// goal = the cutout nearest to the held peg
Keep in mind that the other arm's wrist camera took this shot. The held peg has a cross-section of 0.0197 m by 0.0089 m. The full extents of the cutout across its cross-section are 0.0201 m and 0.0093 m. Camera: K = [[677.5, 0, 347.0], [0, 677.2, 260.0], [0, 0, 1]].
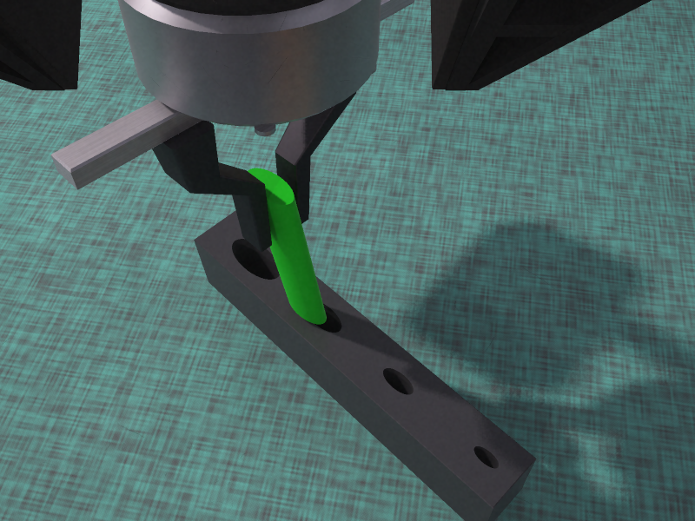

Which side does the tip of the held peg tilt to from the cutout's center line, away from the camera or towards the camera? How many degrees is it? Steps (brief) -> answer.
If it were straight, the held peg would be seen about 34° from end-on
It's seen about 31° from end-on
Its top leans 34 - 31 = 3° towards the camera, so its tip points away from the camera
Final answer: away, 3°
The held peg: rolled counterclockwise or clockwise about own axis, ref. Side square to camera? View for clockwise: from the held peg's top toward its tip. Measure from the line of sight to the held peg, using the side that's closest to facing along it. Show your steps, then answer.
Across its tip, its midline runs from (299, 315) to (315, 300)
Square to the camera, that would run from (296, 311) to (318, 304)
So it's rolled about 29° counterclockwise
Final answer: counterclockwise
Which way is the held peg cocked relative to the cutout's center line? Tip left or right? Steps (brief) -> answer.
Tip at (307, 307)
50 mm back along its center line: (284, 234)
If it were straight, that would be at (294, 226)
The difference has a component of 10.9 px left
At about 3.0 px/mm, that's 10.9 / 3.0 = 3.6 mm
Its top leans asin(3.6 / 50) = 4° that way, so its tip points right
Final answer: right
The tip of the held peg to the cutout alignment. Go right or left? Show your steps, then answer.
Tip at (307, 307), cutout at (322, 315)
Gap along the axis ≈ 3.1 mm
Pushed straight in, it lands at (307, 312)
Its miss has a component of 13.5 px left
Scale that way ≈ 2.52 px/mm
Offset = 13.5 / 2.52 = 5.4 mm
Final answer: right
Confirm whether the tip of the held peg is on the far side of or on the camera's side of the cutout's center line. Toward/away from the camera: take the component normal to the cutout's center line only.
far side
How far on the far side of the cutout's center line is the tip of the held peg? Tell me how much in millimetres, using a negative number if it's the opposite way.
2.6
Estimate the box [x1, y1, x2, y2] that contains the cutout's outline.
[303, 299, 341, 332]
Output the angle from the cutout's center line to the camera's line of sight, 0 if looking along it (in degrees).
33°
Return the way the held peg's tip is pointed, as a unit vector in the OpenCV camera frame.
[0.10, 0.54, 0.83]
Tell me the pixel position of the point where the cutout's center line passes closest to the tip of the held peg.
(321, 311)
